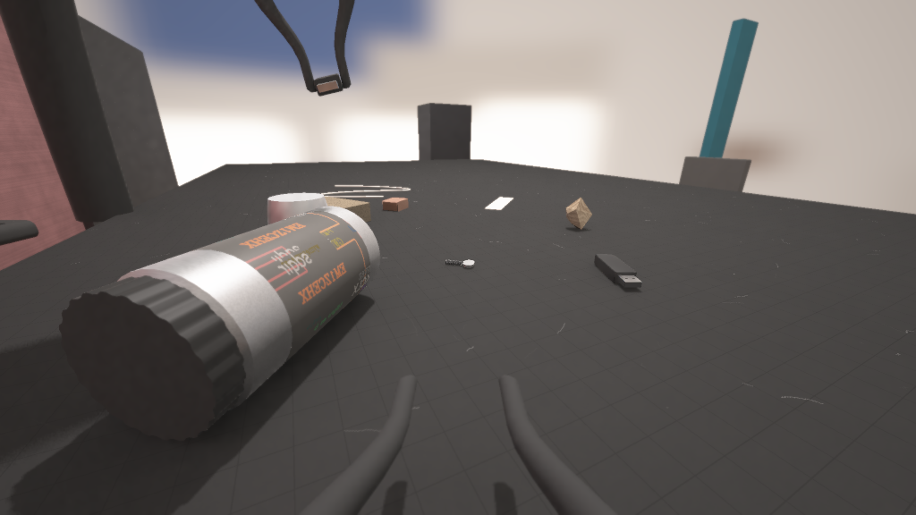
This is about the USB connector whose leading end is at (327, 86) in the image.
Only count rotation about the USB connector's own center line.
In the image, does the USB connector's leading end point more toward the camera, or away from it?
toward
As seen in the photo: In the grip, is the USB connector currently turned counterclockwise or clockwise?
counterclockwise
